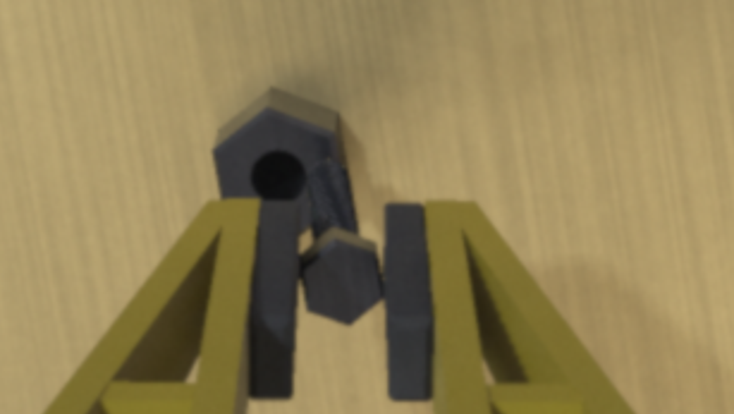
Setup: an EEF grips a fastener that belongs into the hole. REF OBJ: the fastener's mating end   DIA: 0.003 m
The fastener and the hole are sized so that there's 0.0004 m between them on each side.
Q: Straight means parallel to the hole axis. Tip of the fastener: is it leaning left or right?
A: Left.
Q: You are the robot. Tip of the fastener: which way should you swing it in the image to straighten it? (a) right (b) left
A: a
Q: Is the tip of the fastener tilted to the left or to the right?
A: The tip is tilted to the left.
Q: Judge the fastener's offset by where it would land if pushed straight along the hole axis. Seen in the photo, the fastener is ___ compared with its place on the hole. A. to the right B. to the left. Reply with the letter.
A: A
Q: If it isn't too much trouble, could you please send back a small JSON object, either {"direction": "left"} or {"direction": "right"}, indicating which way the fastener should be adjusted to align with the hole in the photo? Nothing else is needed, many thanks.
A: {"direction": "left"}
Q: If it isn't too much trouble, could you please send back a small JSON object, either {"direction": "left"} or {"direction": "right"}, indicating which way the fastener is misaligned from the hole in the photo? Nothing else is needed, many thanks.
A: {"direction": "right"}
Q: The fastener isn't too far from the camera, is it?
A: No, it isn't.
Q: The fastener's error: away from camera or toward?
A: Toward the camera.
